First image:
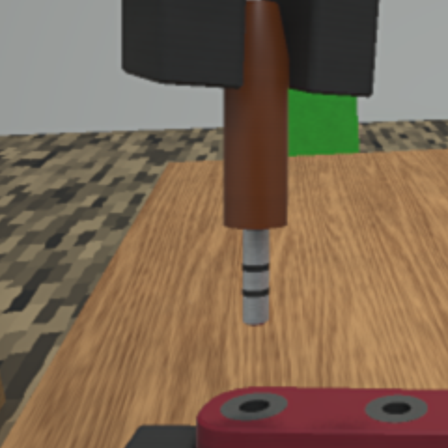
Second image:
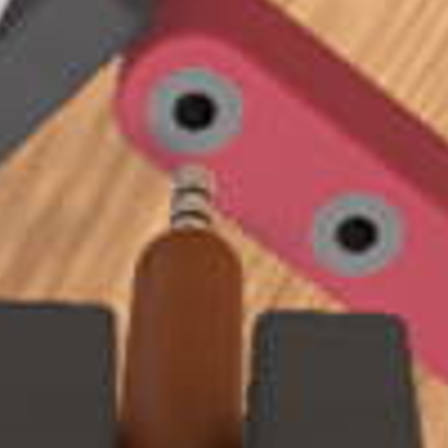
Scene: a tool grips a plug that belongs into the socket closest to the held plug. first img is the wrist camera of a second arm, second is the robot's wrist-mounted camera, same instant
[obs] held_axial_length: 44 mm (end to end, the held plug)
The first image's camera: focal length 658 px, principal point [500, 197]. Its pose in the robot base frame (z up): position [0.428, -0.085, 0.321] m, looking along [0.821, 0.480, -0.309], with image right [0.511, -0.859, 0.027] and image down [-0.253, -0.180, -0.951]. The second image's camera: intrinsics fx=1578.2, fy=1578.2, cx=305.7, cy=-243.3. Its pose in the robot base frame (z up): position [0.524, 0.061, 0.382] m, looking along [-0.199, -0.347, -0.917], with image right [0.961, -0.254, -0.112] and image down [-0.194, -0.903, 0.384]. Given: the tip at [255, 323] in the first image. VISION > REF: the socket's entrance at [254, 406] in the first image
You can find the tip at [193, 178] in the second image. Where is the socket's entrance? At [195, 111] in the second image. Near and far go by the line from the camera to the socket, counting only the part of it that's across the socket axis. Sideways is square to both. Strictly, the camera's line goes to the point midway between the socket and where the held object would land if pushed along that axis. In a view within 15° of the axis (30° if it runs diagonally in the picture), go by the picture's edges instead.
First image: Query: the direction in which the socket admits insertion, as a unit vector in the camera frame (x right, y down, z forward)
[-0.05, 0.99, 0.12]

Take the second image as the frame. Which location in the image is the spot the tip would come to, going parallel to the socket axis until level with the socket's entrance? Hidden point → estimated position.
[197, 109]

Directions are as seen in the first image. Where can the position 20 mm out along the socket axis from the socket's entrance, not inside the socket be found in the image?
[254, 267]

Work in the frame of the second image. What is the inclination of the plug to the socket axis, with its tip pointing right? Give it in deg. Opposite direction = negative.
0

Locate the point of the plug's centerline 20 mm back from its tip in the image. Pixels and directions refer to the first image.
[256, 181]

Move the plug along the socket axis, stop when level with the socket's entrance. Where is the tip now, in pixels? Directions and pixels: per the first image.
[255, 405]

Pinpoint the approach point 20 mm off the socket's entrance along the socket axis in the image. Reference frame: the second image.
[187, 233]

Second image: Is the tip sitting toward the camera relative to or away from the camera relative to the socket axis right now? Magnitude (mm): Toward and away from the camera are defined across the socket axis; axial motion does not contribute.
toward, 0.2 mm

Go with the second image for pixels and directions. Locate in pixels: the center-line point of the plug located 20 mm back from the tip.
[185, 323]

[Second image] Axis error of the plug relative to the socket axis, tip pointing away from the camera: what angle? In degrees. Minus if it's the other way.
0

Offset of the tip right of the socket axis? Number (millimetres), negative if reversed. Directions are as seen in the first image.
+0.2

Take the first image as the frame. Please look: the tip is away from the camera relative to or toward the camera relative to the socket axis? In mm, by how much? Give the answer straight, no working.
away, 0.3 mm

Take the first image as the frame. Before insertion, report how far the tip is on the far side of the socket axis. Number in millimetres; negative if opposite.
+0.3
